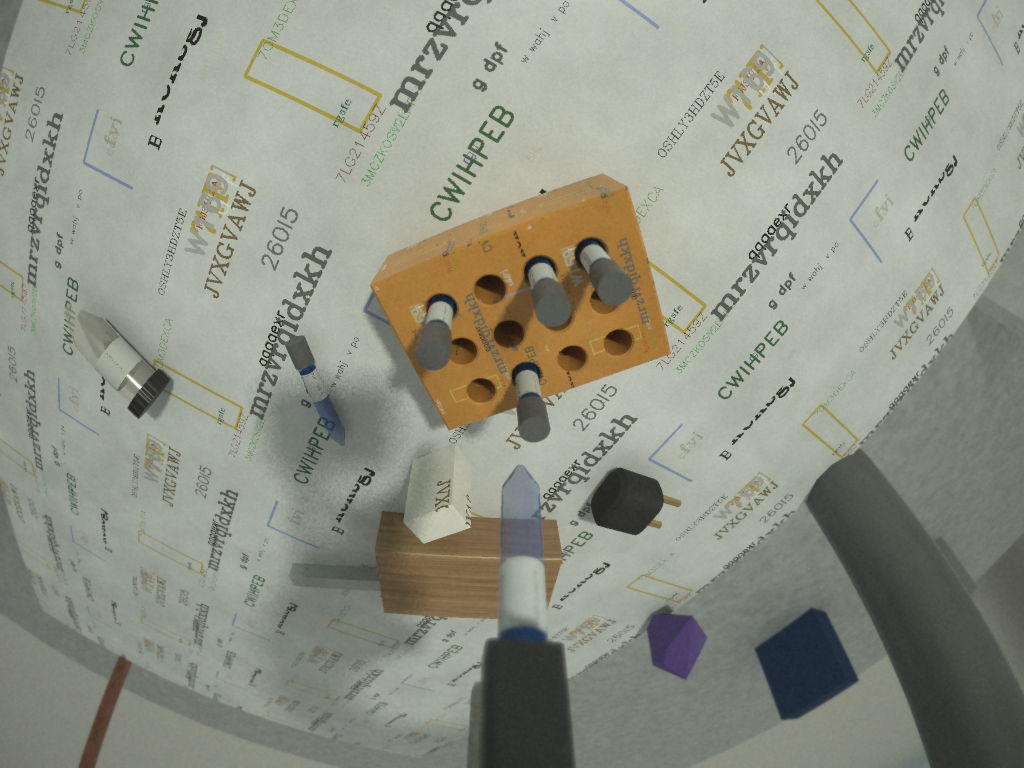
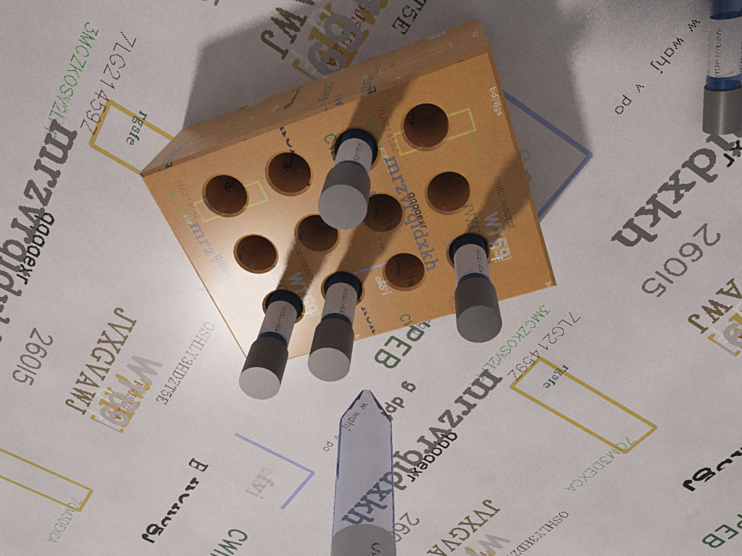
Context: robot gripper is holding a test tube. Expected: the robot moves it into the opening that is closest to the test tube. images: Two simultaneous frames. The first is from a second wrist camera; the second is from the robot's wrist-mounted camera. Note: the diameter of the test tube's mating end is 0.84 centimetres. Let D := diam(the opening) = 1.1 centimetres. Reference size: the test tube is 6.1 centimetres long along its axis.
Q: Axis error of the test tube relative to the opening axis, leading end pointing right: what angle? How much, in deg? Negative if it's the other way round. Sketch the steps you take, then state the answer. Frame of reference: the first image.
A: Leading end at [520, 467]
30 mm back along its center line: [521, 570]
If it were straight, that would be at [530, 570]
The difference has a component of 8.8 px left
At about 5.29 px/mm, that's 8.8 / 5.29 = 1.7 mm
Its tail end leans asin(1.7 / 30) = 3° that way, so its leading end points right
So: 3
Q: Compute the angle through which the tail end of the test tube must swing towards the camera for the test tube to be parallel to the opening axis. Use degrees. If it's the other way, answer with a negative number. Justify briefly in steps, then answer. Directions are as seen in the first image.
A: If it were straight, the test tube would be seen about 41° from end-on
It's seen about 41° from end-on
Its tail end leans 41 - 41 = 0°
So: 0
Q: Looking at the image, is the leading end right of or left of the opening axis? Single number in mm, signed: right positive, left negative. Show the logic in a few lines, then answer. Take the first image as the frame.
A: Leading end at [520, 467], opening at [508, 335]
Gap along the axis ≈ 71.6 mm
Pushed straight in, it lands at [506, 334]
Its miss has a component of 2.3 px left
Scale that way ≈ 2.79 px/mm
Offset = 2.3 / 2.79 = 0.8 mm
So: -0.8
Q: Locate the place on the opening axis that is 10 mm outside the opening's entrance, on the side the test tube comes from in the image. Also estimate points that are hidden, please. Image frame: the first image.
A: [510, 347]
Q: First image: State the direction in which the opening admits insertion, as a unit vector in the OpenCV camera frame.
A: [-0.05, -0.52, 0.85]
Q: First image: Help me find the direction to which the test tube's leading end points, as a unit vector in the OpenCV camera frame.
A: [0.00, -0.52, 0.86]
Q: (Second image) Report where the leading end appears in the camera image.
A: [366, 394]
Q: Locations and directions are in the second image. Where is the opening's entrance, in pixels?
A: [381, 214]
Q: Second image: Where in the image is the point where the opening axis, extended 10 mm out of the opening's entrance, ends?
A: [379, 231]
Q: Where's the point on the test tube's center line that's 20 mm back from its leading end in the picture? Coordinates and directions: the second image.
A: [364, 486]
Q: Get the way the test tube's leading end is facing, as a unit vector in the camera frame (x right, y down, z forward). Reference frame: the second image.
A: [0.00, -0.52, 0.86]
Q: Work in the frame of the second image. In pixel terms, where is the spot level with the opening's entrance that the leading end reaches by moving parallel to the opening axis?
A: [384, 214]
